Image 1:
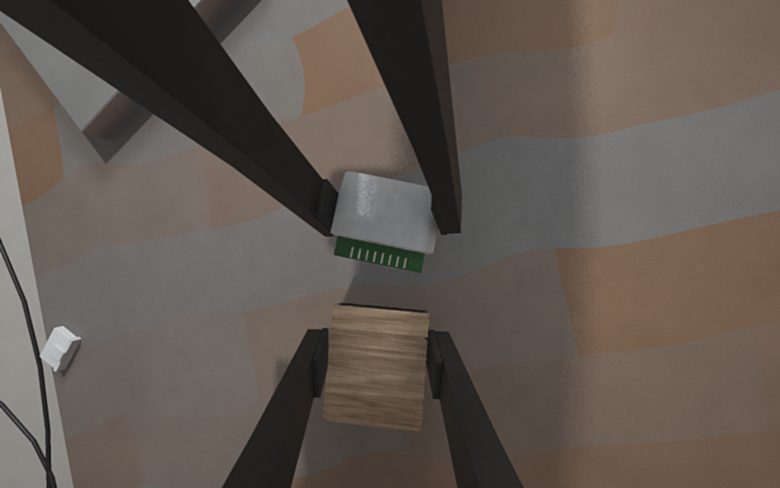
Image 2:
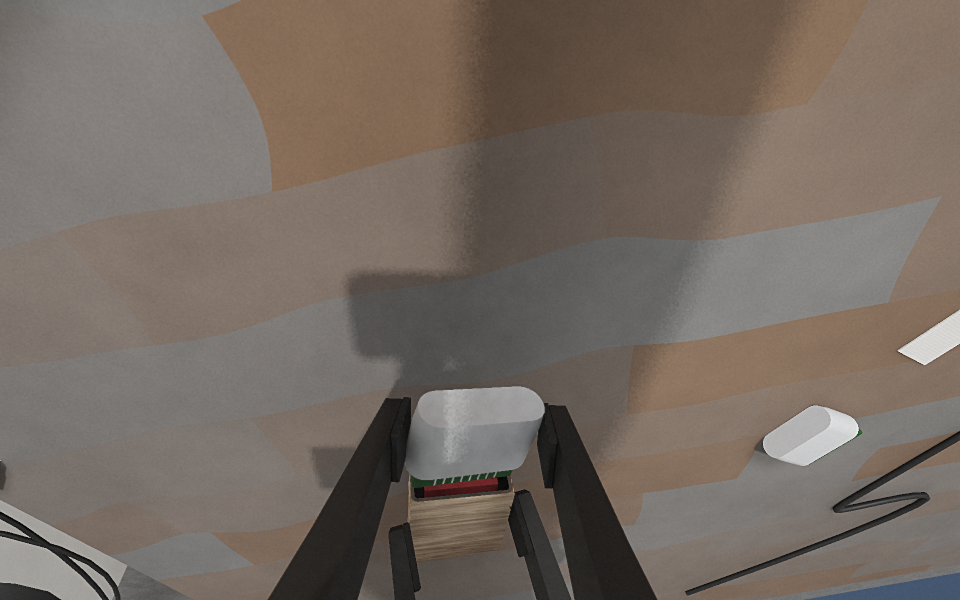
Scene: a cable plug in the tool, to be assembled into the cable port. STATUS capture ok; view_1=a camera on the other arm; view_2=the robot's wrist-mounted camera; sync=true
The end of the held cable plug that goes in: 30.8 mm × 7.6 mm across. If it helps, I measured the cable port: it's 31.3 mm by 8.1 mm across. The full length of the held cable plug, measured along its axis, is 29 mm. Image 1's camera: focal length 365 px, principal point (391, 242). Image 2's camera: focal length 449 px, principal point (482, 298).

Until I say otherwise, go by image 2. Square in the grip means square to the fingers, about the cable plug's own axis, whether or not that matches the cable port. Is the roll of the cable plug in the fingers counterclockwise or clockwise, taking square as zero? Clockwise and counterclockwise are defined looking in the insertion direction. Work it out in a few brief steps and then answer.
Across its leading end, its midline runs from (410, 476) to (508, 465)
Square in the fingers, that would run from (410, 462) to (510, 478)
So it's rolled about 18° counterclockwise
So: Counterclockwise
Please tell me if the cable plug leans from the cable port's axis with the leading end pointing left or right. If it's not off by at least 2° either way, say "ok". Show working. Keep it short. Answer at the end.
Leading end at (461, 470)
20 mm back along its center line: (476, 427)
If it were straight, that would be at (467, 427)
The difference has a component of 8.8 px right
At about 3.63 px/mm, that's 8.8 / 3.63 = 2.4 mm
Its back end leans asin(2.4 / 20) = 7° that way, so its leading end points left
So: Left
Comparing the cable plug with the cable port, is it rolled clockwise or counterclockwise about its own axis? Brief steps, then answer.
Across its leading end, its midline runs from (410, 476) to (508, 465)
Matched to the cable port, that would run from (409, 471) to (509, 470)
So it's rolled about 7° counterclockwise
So: Counterclockwise
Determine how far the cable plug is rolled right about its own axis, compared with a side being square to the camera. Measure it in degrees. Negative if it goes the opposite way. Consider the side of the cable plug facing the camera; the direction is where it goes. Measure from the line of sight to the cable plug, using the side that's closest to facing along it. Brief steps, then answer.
Across its leading end, its midline runs from (410, 476) to (508, 465)
Square to the camera, that would run from (413, 452) to (509, 489)
So it's rolled about 31° right
So: 31
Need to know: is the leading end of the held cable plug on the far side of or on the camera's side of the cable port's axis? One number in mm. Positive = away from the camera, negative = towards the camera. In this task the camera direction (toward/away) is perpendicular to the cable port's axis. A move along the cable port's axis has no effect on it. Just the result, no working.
-6.1
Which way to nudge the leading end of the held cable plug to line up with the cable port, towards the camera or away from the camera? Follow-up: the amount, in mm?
6.1 mm away
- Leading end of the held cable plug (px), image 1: (377, 264)
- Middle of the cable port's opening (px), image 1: (382, 307)
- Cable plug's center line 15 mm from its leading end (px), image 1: (386, 222)
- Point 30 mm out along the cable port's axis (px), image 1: (389, 225)
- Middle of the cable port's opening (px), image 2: (461, 482)
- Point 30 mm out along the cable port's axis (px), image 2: (470, 423)
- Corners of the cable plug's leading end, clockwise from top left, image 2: (408, 465), (504, 454), (512, 475), (412, 488)
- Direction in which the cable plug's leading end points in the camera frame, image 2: [-0.23, 0.80, 0.55]
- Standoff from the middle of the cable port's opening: 15.6 mm
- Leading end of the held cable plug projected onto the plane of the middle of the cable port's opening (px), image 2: (457, 499)
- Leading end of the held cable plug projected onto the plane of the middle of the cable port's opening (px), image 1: (373, 308)
